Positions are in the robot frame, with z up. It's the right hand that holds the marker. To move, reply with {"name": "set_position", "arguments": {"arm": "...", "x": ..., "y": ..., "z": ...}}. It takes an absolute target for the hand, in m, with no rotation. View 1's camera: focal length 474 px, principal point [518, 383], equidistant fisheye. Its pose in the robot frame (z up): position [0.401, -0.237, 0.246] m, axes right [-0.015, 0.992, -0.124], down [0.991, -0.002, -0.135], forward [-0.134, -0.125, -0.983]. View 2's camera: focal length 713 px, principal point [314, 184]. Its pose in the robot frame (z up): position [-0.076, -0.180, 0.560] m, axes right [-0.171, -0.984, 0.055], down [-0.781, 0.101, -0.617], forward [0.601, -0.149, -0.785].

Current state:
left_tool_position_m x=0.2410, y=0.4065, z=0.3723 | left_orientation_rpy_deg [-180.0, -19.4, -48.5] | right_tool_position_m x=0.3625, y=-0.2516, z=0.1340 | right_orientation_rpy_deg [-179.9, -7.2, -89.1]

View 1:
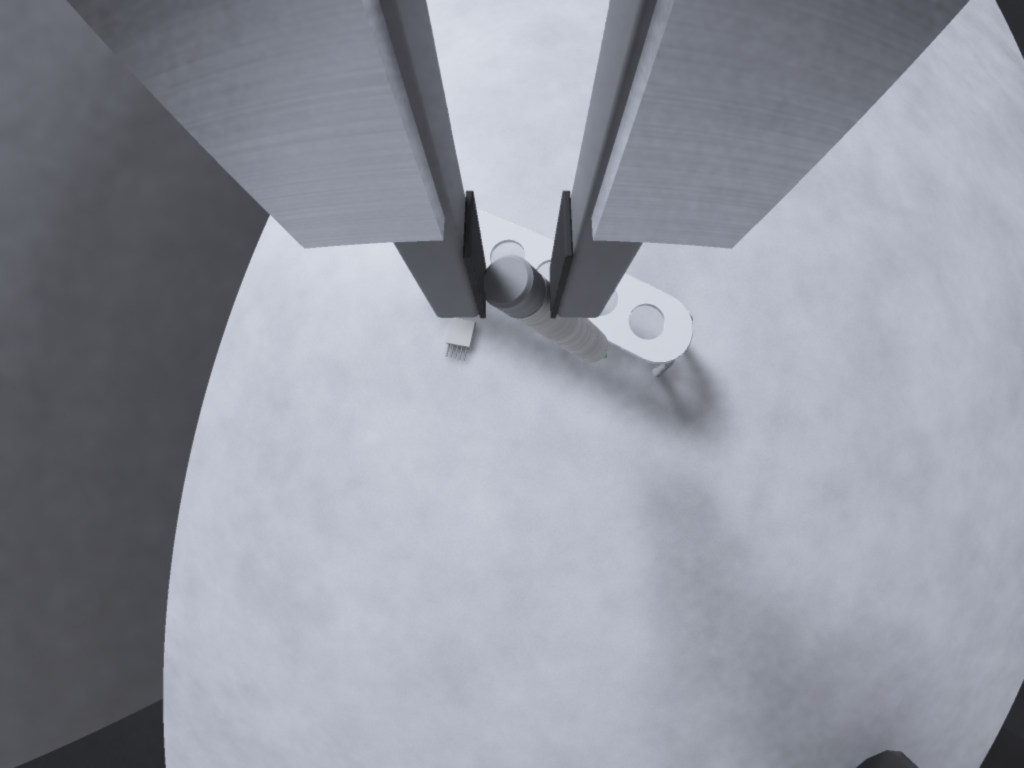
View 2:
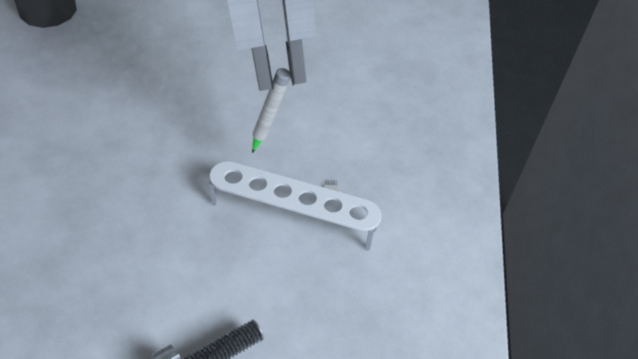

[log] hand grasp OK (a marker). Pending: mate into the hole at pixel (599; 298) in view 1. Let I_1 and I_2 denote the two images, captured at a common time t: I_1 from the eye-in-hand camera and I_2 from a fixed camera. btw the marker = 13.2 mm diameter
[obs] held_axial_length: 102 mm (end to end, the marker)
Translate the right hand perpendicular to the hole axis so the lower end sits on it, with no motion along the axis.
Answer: {"name": "set_position", "arguments": {"arm": "right", "x": 0.3330, "y": -0.2530, "z": 0.1340}}

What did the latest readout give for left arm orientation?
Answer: [-180.0, -19.4, -48.5]

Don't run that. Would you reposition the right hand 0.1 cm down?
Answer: {"name": "set_position", "arguments": {"arm": "right", "x": 0.3625, "y": -0.2516, "z": 0.1330}}
